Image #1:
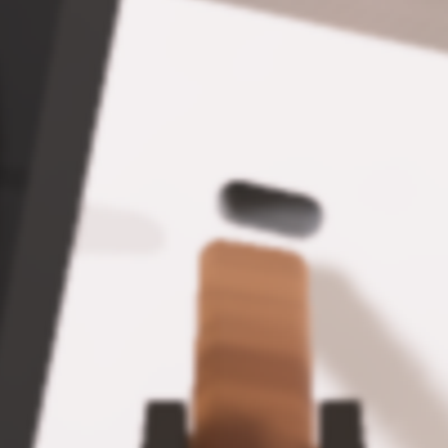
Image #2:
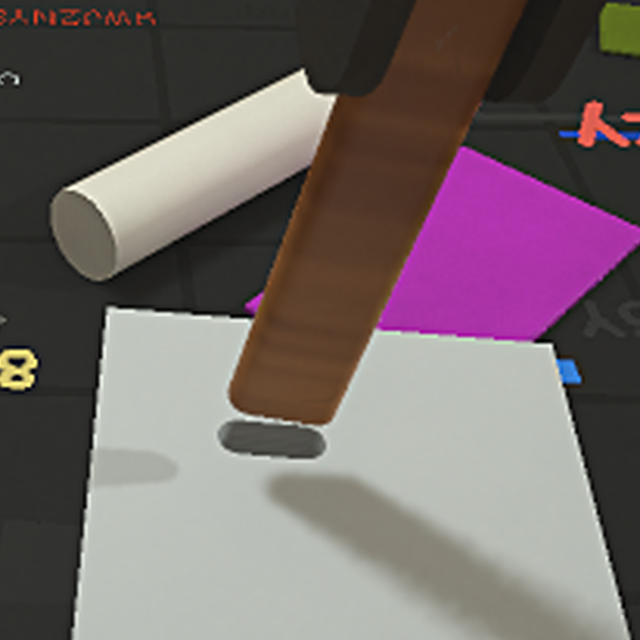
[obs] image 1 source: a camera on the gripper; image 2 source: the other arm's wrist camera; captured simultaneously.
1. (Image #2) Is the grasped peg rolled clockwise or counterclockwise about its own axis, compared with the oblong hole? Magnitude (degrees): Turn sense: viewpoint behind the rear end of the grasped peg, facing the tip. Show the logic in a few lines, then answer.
Across its tip, its midline runs from x=227, y=395 to x=333, y=412
Matched to the oblong hole, that would run from x=227, y=394 to x=333, y=413
So it's rolled about 1° counterclockwise
Final answer: Counterclockwise, 1°
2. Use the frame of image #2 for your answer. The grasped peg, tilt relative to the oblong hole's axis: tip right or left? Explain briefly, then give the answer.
Tip at x=280, y=403
30 mm back along its center line: x=393, y=134
If it were straight, that would be at x=327, y=79
The difference has a component of 71.3 px right
At about 15.34 px/mm, that's 71.3 / 15.34 = 4.6 mm
Its rear end leans asin(4.6 / 30) = 9° that way, so its tip points left
Final answer: Left
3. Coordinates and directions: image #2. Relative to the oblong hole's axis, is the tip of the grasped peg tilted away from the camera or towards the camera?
Away
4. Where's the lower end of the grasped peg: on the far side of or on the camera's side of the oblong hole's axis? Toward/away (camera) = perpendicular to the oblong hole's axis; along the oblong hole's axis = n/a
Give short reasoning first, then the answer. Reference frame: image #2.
Image #2: tip at x=280, y=403, oblong hole at x=271, y=439
Image #1: tip at x=253, y=262, oblong hole at x=269, y=209
Let g be the gap along the axis, d the offset away from image #2's camera, and s the offset to the right in image #2
s ≈ 0.3 mm
In image #2 it looks 2.8 mm out along the axis: 0.72 g + 0.7 d = 2.8
In image #1 it looks 4.2 mm out along the axis: 0.22 g - 0.97 d - 0.09 s = 4.2
Solving: g = 6.7 mm, d = -2.8 mm
Final answer: Camera's side
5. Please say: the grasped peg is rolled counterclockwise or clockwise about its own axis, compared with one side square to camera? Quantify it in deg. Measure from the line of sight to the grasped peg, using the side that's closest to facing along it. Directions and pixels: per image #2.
Counterclockwise, 19°
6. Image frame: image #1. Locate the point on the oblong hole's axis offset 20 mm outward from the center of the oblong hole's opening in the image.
x=244, y=264
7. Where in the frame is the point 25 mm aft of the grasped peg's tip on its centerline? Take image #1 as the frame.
x=253, y=409
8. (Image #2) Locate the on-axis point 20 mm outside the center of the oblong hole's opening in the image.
x=298, y=249
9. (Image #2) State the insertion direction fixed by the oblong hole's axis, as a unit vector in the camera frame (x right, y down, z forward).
[-0.02, 0.83, 0.56]
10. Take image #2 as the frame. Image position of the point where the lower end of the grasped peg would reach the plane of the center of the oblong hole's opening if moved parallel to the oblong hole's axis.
x=271, y=465
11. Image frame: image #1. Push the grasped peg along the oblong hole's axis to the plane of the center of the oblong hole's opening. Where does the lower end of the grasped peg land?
x=261, y=244
